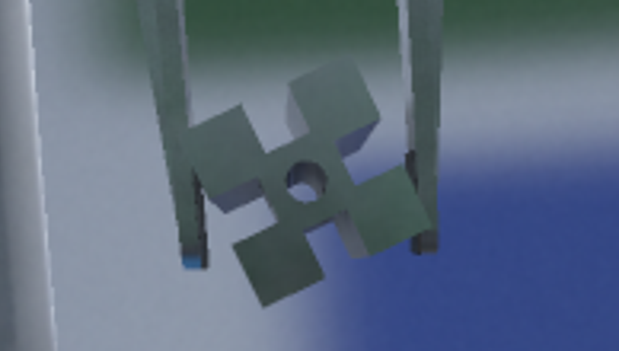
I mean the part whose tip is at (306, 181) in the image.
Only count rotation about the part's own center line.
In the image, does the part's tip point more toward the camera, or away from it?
Toward
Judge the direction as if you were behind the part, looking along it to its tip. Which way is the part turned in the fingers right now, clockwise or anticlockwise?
Clockwise
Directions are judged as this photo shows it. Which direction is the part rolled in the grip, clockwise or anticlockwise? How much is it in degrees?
Anticlockwise, 22 deg
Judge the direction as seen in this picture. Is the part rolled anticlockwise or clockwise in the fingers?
Anticlockwise
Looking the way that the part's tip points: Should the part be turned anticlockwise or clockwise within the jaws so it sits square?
Anticlockwise
